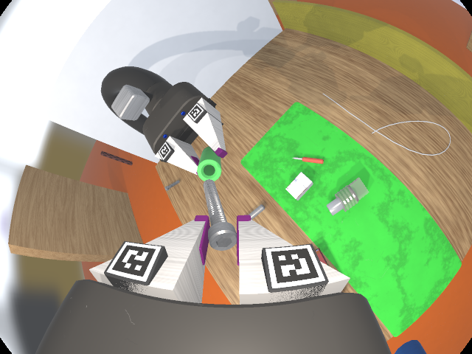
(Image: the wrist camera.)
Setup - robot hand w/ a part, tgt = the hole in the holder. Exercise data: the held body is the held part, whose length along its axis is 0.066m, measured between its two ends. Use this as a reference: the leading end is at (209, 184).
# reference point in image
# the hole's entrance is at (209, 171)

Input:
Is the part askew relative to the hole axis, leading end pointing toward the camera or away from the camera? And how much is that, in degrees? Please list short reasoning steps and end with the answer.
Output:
Leading end at (209, 184)
50 mm back along its center line: (218, 223)
If it were straight, that would be at (206, 221)
The difference has a component of 1.3 px away from the camera
At about 1.34 px/mm, that's 1.3 / 1.34 = 1.0 mm
Its back end leans asin(1.0 / 50) = 1° that way, so its leading end points toward the camera
Answer: 1° toward
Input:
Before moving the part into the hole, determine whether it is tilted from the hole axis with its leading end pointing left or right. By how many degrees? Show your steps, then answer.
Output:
Leading end at (209, 184)
50 mm back along its center line: (218, 223)
If it were straight, that would be at (206, 221)
The difference has a component of 13.2 px right
At about 1.71 px/mm, that's 13.2 / 1.71 = 7.7 mm
Its back end leans asin(7.7 / 50) = 9° that way, so its leading end points left
Answer: 9° left
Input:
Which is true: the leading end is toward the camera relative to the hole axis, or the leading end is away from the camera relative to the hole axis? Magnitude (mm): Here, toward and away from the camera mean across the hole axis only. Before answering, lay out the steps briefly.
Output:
Leading end at (209, 184), hole at (209, 171)
Gap along the axis ≈ 18.5 mm
Pushed straight in, it lands at (209, 175)
Its miss has a component of 4.4 px away from the camera
Scale that way ≈ 1.01 px/mm
Offset = 4.4 / 1.01 = 4.4 mm
Answer: 4.4 mm away
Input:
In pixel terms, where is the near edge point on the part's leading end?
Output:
(209, 179)
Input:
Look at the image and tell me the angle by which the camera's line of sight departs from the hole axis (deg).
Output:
22
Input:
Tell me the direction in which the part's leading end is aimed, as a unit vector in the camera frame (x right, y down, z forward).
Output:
[-0.25, -0.42, 0.87]
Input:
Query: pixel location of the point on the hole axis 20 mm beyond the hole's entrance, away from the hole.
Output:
(208, 180)
